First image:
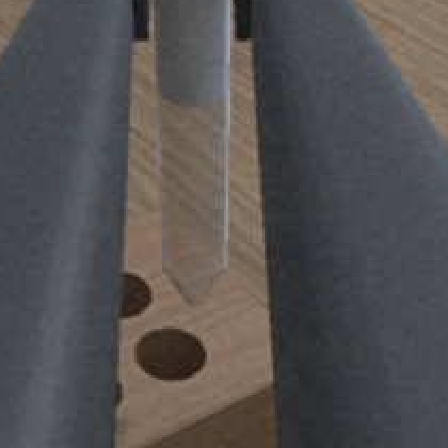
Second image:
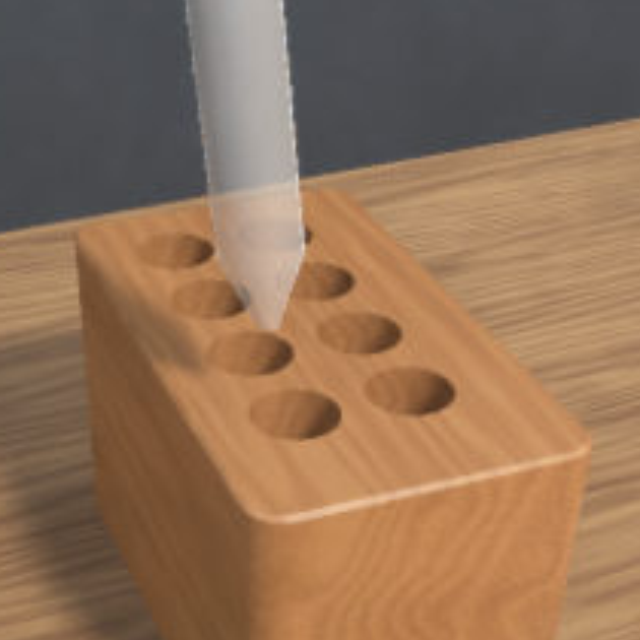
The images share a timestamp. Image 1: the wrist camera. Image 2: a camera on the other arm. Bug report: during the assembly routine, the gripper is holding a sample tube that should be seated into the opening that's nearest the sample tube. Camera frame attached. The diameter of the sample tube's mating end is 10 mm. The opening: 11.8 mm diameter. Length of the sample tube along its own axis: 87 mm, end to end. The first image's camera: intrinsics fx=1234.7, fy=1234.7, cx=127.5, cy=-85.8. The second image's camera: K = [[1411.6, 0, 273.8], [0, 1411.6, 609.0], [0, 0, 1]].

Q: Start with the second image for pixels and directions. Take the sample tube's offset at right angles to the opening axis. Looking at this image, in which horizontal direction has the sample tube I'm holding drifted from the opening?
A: To the left.
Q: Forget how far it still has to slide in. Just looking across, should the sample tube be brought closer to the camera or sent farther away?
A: farther away
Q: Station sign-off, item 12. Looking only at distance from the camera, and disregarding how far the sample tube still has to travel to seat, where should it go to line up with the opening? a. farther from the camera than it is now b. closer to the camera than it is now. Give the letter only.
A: a
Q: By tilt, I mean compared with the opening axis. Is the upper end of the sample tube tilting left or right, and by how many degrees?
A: Left, 6 degrees
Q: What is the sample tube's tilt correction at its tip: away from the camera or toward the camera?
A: The tip needs 5° away from the camera.
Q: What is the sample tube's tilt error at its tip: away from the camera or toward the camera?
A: The tip is off by 5° toward the camera.
